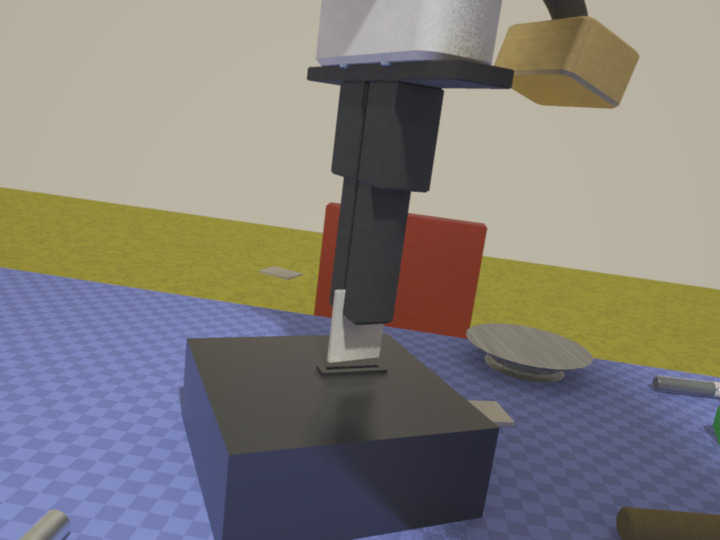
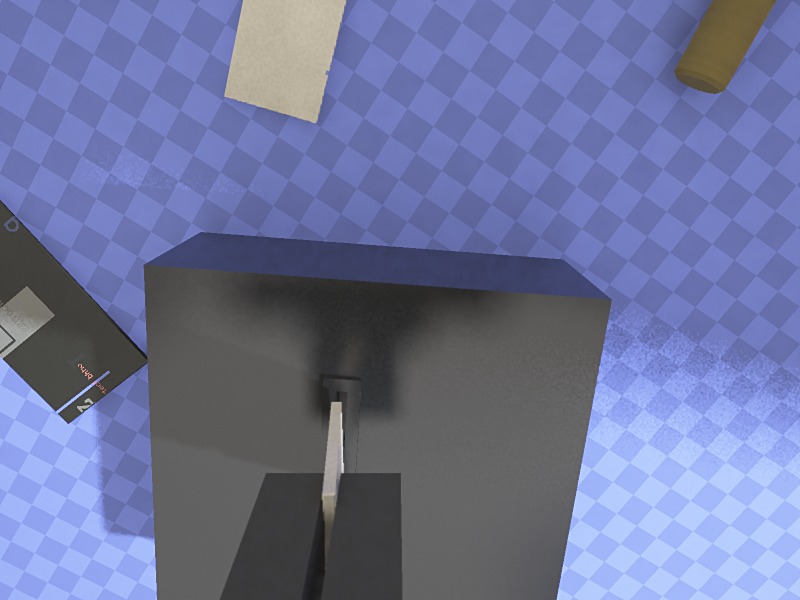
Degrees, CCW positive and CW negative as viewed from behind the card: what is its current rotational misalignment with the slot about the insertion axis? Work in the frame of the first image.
4°

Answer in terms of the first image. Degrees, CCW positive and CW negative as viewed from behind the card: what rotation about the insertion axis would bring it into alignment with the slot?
-4°

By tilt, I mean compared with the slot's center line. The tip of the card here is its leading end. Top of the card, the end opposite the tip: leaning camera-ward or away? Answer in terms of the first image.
Camera-ward

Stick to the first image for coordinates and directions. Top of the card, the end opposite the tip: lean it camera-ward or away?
Away

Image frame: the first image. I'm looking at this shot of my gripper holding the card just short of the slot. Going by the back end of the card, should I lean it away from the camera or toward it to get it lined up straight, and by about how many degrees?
Away from the camera, 4°
